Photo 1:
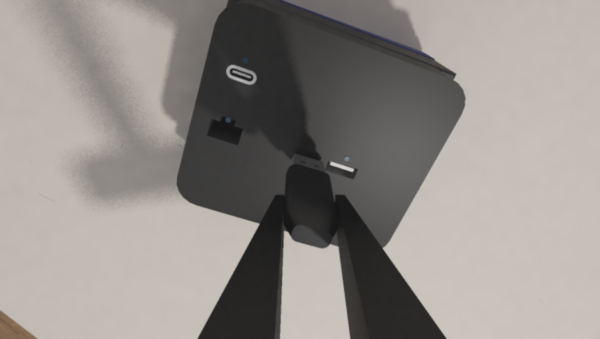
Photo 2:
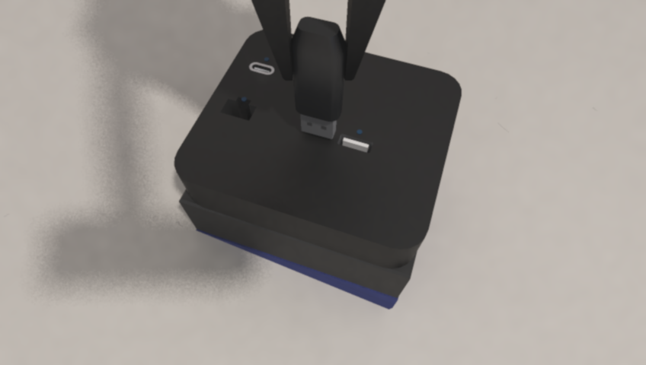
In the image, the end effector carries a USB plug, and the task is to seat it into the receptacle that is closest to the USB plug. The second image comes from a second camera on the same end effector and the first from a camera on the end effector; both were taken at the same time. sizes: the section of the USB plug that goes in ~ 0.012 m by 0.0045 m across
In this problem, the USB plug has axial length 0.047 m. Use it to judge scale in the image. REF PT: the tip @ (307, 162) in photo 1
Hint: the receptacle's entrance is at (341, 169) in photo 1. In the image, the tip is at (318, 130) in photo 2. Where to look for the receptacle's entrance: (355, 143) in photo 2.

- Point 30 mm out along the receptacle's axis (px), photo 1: (351, 211)
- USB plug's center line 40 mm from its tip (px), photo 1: (310, 222)
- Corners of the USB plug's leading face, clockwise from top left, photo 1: (294, 152), (324, 162), (320, 172), (290, 163)
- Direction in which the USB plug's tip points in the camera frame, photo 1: [0.00, -0.45, 0.89]
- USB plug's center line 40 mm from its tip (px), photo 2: (318, 46)
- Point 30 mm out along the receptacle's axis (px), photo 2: (362, 87)
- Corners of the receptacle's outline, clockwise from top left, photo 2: (341, 133), (373, 142), (369, 153), (337, 143)
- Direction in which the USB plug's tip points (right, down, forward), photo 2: [0.00, 0.48, 0.87]
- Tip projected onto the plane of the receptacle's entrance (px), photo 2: (318, 134)
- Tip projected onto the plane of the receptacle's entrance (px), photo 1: (307, 160)
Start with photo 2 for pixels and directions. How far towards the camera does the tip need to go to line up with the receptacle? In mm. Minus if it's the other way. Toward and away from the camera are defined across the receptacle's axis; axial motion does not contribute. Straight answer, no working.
3.1
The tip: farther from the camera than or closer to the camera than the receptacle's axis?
Farther
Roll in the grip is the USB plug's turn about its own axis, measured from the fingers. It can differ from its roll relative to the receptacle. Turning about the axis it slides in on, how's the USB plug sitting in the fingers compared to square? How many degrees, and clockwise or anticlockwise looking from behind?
18 degrees clockwise
